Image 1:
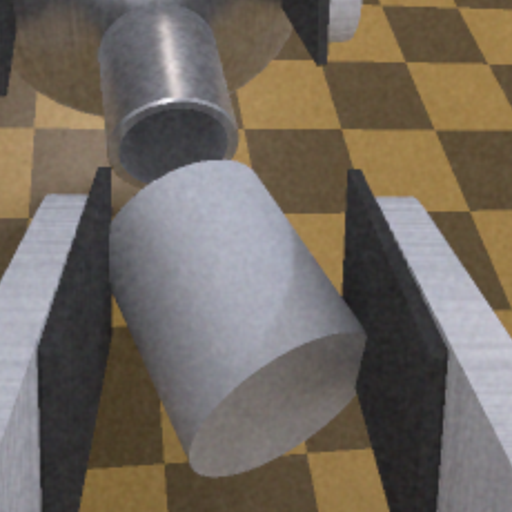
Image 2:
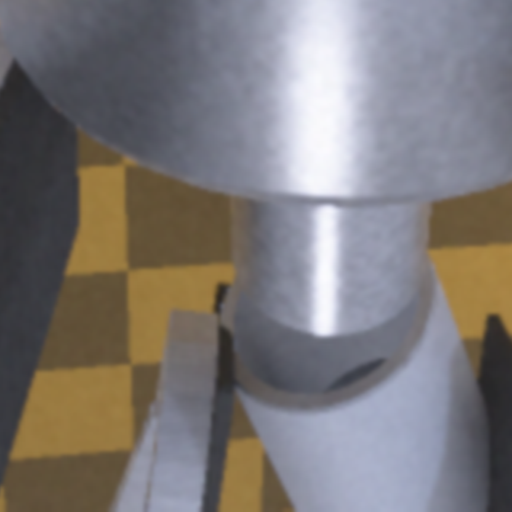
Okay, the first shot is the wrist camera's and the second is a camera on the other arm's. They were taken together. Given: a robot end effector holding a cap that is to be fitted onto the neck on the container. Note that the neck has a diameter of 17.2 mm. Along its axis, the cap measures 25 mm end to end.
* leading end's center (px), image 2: [325, 302]
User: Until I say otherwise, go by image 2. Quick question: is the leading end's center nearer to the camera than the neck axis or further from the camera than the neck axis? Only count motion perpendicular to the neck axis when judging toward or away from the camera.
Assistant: further
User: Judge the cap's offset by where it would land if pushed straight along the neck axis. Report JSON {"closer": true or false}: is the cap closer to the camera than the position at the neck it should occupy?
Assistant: {"closer": false}
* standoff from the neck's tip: 10 mm
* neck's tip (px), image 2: [329, 253]
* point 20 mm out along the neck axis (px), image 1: [196, 282]
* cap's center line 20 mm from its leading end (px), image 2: [382, 435]
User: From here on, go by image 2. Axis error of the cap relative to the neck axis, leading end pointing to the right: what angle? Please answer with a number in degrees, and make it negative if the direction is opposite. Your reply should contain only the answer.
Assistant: -17
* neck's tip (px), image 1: [174, 148]
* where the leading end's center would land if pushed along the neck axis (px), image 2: [326, 225]
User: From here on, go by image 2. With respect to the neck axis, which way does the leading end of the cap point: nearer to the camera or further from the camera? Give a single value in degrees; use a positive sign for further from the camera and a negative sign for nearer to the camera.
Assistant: -2
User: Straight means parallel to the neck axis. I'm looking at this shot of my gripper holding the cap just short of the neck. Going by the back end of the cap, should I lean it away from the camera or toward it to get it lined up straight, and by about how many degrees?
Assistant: Toward the camera, 2°
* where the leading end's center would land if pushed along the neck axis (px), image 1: [173, 165]
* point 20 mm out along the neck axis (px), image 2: [326, 406]
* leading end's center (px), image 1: [182, 225]
